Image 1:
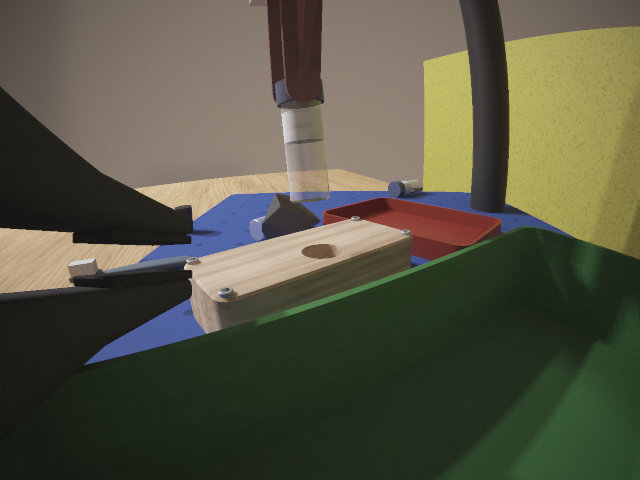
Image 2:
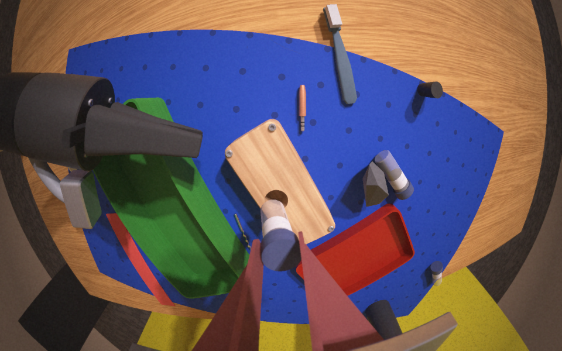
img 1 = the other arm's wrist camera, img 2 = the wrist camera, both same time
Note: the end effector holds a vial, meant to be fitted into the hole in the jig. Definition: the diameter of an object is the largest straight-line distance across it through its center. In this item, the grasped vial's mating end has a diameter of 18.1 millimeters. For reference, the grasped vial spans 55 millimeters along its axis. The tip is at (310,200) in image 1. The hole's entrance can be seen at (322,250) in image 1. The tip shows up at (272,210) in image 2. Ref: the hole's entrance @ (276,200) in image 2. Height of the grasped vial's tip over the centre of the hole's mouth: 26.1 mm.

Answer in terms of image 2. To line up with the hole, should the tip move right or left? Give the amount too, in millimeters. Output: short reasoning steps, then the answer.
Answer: Tip at (272,210), hole at (276,200)
Gap along the axis ≈ 26.1 mm
Pushed straight in, it lands at (273,195)
Its miss has a component of 3.2 px left
Scale that way ≈ 1.15 px/mm
Offset = 3.2 / 1.15 = 2.8 mm
So: Right, 2.8 mm

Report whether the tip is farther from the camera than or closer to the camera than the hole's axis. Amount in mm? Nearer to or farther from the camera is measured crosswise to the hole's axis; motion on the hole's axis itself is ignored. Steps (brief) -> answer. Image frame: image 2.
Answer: Image 2: tip at (272,210), hole at (276,200)
Image 1: tip at (310,200), hole at (322,250)
Let g be the gap along the axis, d the offset away from image 2's camera, and s the offset to the right in image 2
s ≈ -2.7 mm
In image 2 it looks 7.2 mm out along the axis: 0.45 g + 0.89 d + 0.01 s = 7.2
In image 1 it looks 23.3 mm out along the axis: 0.94 g + 0.04 d + 0.35 s = 23.3
Solving: g = 26.0 mm, d = -5.0 mm
So: Closer, 5.0 mm

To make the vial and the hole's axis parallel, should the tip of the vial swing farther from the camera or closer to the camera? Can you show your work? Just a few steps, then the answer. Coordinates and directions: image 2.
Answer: If it were straight, the vial would be seen about 30° from end-on
It's seen about 27° from end-on
Its back end leans 30 - 27 = 3° closer to the camera, so its tip points farther from the camera
So: Closer

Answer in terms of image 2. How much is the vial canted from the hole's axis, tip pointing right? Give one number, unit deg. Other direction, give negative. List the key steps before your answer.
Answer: Tip at (272,210)
50 mm back along its center line: (281,250)
If it were straight, that would be at (270,254)
The difference has a component of 11.0 px right
At about 1.84 px/mm, that's 11.0 / 1.84 = 6.0 mm
Its back end leans asin(6.0 / 50) = 7° that way, so its tip points left
So: -7
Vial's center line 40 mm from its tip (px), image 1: (301,114)
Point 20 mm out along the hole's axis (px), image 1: (321,211)
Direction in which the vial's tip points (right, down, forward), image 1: [0.10, 0.97, 0.22]
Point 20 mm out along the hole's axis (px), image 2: (276,212)
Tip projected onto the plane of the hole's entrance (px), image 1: (312,253)

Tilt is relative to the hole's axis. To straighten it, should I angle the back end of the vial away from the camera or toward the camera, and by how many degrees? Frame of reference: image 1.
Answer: Toward the camera, 6 degrees

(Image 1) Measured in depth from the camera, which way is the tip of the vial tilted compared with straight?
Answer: Toward the camera
